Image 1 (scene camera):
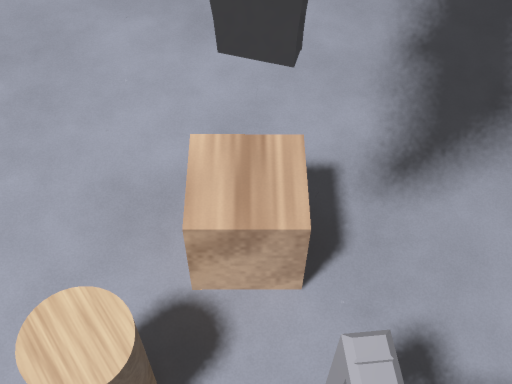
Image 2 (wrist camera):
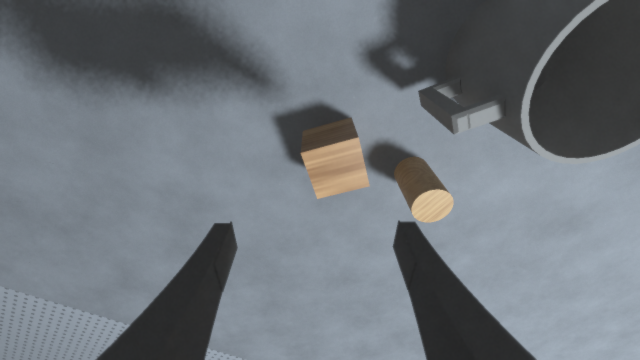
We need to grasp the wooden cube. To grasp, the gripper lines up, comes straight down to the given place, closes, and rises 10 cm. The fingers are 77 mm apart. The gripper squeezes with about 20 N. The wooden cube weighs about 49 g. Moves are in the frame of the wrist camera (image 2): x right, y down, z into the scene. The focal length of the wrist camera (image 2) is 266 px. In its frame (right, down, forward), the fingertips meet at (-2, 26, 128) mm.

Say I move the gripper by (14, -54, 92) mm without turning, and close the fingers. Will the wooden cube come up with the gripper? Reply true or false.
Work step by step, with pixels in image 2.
Open fingertips: (287, 146) and (380, 146)
Their height above the table: 18 mm
Way in: clear.
The fingers overlap it by 25 mm from their tips.
Width at the pads: 48 mm
Once gripped, the pads press on it about 5° from head-on.
Weight: about 49 g
Center of mass: (334, 157), 10 mm horizontally from the middle of where it's gripped
The pads can hold that.
Answer: true

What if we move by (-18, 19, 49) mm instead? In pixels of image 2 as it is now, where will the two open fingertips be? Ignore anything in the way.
(231, 248) and (347, 247)

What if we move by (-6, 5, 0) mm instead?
(223, 244) and (383, 243)
